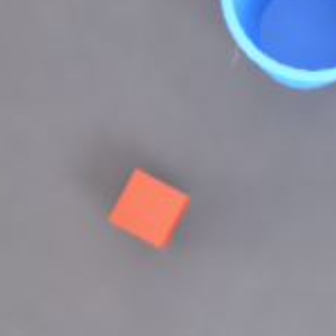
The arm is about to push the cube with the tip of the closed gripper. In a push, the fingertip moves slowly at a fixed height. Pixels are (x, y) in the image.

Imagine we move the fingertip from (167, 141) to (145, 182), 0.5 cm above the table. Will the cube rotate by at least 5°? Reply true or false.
true

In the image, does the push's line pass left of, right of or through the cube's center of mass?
Left of it

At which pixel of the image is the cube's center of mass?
(150, 209)
